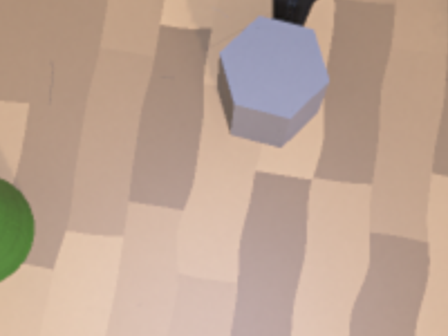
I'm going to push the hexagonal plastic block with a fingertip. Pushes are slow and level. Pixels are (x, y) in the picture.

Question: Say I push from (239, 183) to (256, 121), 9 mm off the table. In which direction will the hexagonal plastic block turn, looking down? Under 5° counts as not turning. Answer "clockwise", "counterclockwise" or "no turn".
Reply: no turn
